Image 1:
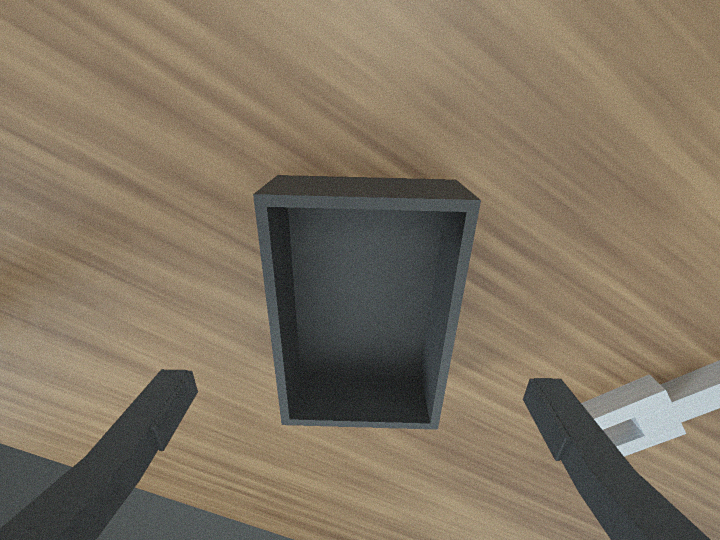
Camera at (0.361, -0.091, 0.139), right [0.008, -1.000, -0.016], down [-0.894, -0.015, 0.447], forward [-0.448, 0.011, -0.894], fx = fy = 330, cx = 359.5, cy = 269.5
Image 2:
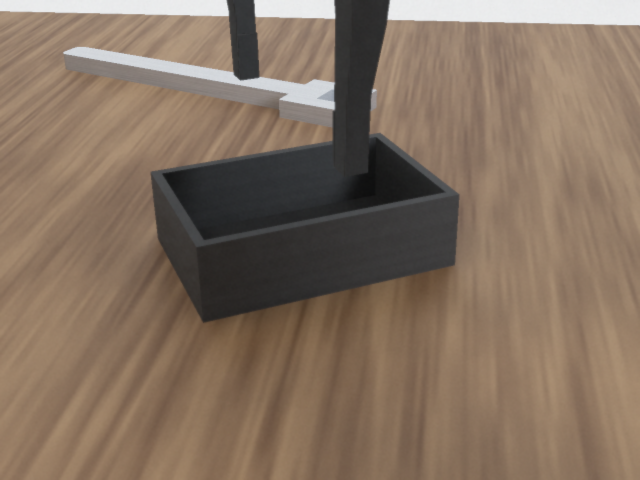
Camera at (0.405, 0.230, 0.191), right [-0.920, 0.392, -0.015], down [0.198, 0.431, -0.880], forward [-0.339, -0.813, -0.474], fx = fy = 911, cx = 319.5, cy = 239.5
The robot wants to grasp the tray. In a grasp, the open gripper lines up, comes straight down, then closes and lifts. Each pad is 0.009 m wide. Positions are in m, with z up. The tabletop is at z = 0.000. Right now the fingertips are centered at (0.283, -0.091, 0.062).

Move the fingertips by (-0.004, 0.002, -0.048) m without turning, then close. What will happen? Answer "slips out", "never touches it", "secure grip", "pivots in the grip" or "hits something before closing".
secure grip

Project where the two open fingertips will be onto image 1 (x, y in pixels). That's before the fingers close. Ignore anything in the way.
(242, 306) and (471, 311)

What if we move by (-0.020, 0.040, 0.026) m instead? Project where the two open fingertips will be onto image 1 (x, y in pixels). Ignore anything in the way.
(19, 507) and (400, 517)

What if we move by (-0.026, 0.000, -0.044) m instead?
(251, 351) and (472, 356)

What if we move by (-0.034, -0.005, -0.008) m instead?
(236, 432) and (507, 439)
